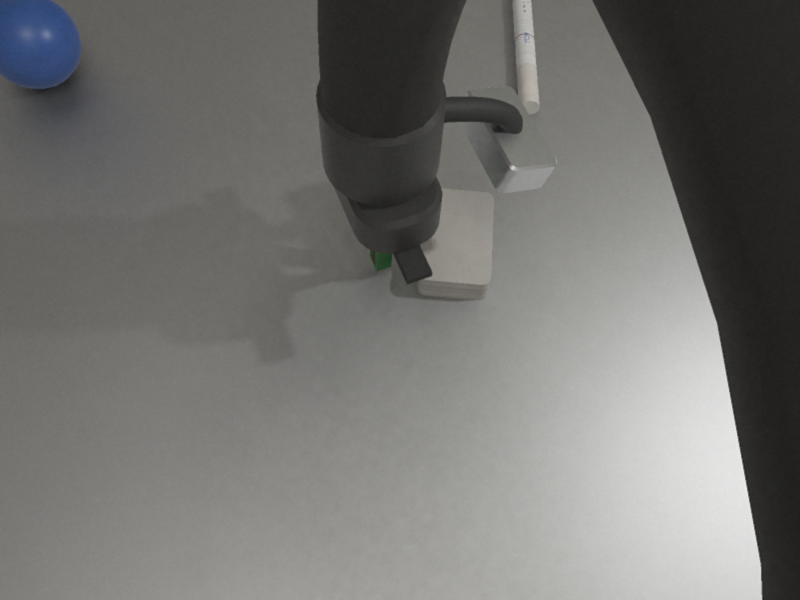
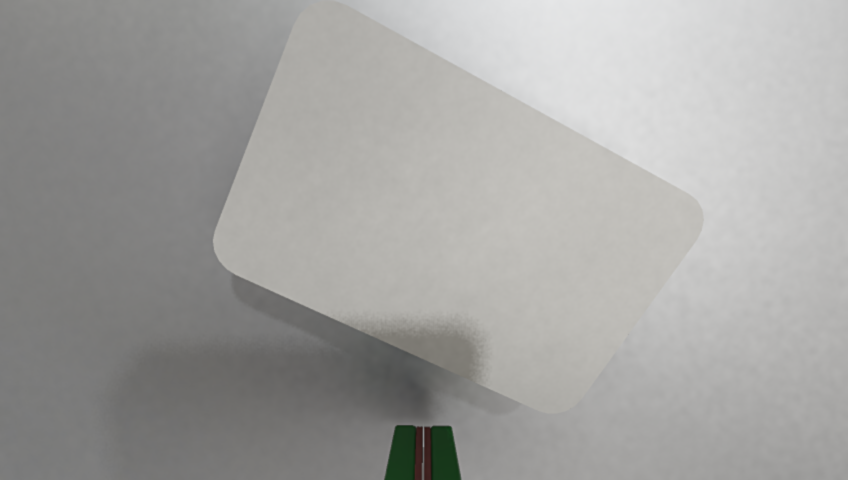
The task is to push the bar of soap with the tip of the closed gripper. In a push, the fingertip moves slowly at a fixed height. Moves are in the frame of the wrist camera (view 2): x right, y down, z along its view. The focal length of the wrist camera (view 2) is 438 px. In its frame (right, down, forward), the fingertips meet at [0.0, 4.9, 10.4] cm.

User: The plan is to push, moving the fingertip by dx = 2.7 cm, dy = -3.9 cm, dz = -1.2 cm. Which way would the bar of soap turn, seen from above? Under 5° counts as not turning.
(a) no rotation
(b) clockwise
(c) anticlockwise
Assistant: c

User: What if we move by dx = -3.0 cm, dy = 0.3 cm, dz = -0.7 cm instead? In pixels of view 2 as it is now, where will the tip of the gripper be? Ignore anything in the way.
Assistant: [288, 474]
